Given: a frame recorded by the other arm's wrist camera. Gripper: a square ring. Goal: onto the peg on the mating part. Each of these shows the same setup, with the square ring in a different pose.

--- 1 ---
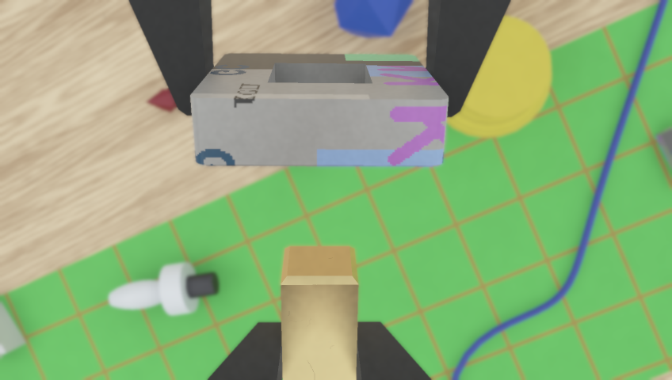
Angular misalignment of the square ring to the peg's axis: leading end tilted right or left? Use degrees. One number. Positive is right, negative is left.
0
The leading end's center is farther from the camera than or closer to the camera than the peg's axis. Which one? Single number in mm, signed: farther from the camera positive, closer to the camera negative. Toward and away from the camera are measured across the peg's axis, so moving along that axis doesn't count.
0
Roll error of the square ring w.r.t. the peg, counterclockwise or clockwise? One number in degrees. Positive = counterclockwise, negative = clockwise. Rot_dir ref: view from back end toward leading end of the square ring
0
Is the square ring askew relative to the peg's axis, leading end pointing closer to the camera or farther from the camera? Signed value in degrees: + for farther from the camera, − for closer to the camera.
0
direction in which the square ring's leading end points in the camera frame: [-0.01, 0.93, 0.38]

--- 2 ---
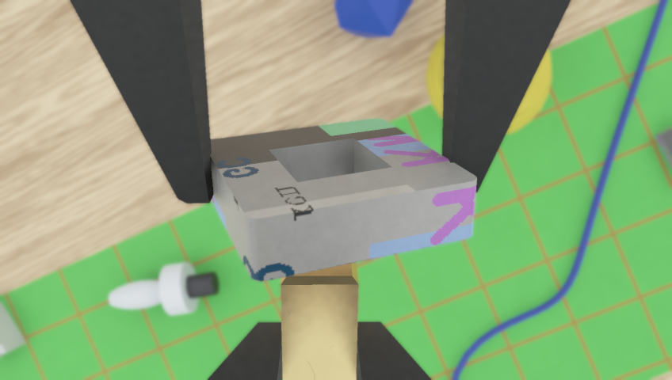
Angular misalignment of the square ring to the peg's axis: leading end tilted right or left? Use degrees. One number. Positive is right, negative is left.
+2
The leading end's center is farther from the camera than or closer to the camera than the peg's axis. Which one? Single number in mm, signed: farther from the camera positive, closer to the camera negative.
-3
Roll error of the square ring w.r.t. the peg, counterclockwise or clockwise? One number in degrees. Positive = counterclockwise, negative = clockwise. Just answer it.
+20
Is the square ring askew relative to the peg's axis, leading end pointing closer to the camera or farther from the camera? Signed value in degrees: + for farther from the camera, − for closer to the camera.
+1
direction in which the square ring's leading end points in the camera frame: [0.01, 0.92, 0.39]
